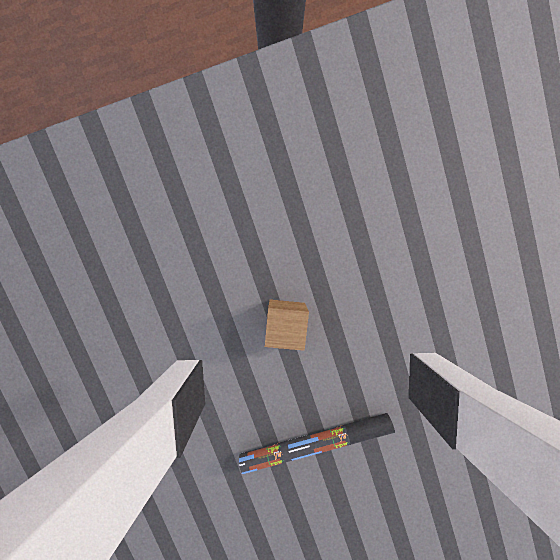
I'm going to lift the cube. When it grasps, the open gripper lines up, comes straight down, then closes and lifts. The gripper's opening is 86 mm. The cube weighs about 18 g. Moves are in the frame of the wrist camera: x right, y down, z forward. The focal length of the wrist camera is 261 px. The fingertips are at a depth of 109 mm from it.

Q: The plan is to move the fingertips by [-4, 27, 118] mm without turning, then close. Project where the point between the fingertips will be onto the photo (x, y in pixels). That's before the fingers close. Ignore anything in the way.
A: [288, 358]

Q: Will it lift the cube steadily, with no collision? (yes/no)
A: no

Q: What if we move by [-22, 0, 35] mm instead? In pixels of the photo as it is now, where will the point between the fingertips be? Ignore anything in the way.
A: [260, 354]

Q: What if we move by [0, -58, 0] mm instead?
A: [306, 240]
